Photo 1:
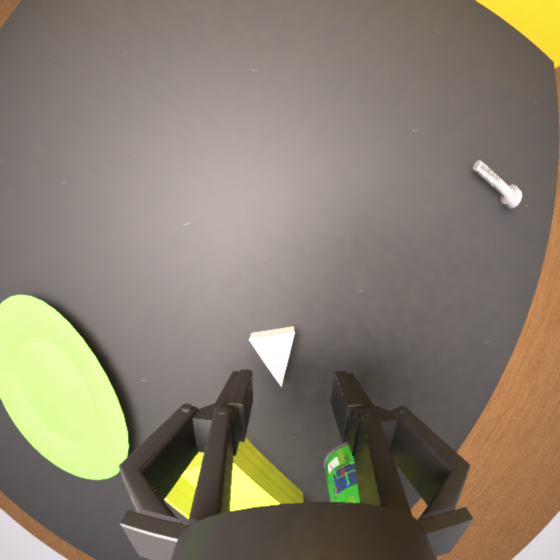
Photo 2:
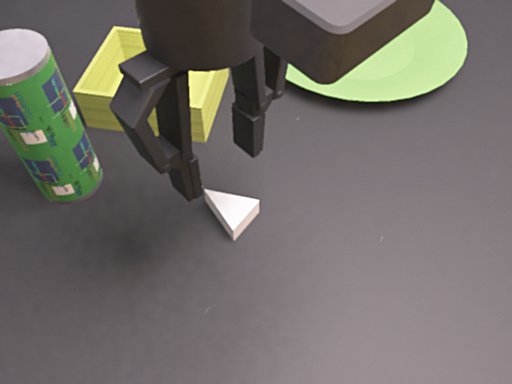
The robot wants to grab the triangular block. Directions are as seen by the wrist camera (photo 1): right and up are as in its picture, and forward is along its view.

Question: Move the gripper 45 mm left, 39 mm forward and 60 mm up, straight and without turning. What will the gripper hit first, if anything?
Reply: Nothing
